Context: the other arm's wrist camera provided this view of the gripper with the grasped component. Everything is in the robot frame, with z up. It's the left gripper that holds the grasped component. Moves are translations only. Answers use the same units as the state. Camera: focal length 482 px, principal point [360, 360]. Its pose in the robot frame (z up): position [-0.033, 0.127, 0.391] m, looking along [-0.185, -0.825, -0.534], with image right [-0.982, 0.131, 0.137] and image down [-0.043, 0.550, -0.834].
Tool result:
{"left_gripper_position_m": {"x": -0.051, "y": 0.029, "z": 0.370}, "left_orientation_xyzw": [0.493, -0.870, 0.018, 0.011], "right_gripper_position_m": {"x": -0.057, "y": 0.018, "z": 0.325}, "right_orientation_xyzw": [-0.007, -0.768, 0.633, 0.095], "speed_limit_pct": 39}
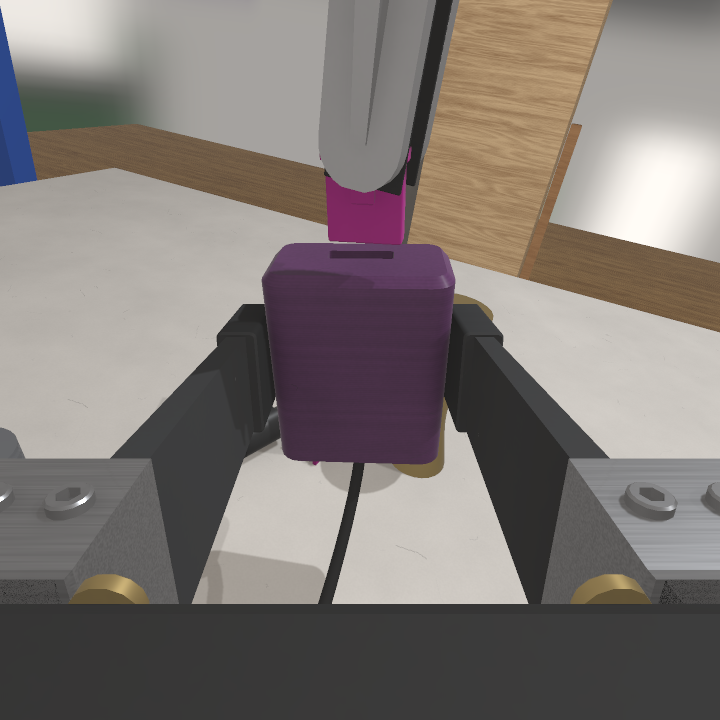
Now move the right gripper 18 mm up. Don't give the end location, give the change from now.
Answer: {"x": 0.000, "y": 0.000, "z": 0.018}
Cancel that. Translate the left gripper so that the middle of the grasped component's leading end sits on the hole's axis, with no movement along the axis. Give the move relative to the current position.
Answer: {"x": -0.001, "y": -0.013, "z": 0.000}
